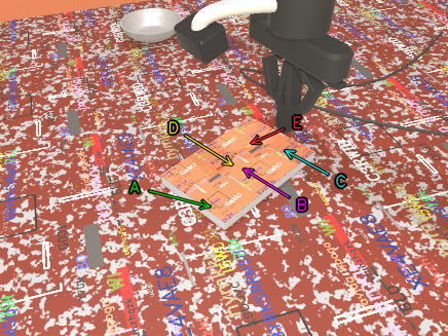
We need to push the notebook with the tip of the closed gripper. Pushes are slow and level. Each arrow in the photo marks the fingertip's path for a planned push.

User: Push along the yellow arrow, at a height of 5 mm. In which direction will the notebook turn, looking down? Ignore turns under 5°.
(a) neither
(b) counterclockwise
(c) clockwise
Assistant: a

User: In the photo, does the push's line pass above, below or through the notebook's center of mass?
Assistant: Through it

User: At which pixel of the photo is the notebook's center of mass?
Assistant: (239, 167)

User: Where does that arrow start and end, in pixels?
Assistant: From (185, 135) to (231, 164)
